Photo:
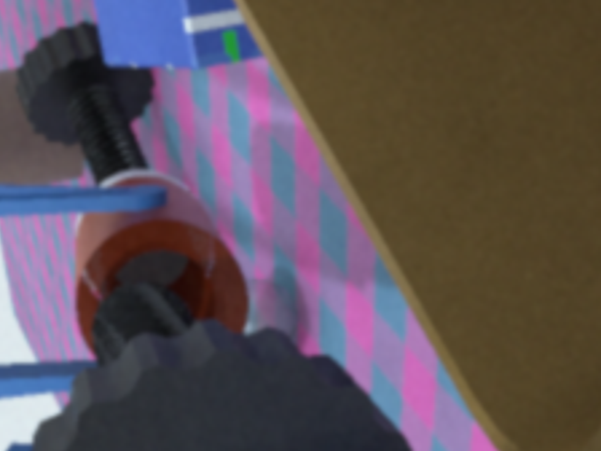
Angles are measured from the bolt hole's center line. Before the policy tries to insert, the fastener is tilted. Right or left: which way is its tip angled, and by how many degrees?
Left, 3 degrees

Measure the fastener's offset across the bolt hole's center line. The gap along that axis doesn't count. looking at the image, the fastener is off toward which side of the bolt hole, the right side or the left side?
the left side

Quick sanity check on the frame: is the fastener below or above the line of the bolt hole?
Below

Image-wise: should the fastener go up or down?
Up
